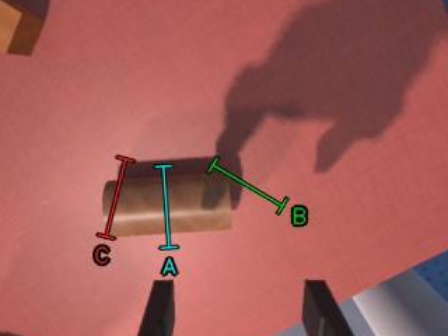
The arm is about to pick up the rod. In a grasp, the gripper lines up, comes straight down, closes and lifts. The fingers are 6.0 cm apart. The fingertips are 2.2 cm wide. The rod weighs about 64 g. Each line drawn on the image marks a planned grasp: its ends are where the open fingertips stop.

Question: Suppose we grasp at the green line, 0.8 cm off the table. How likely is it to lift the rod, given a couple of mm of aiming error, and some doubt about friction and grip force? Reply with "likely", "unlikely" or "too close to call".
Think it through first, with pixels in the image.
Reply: Open fingertips: [212, 165] and [282, 205]
Way in: a finger hits the rod at [203, 186].
Answer: unlikely
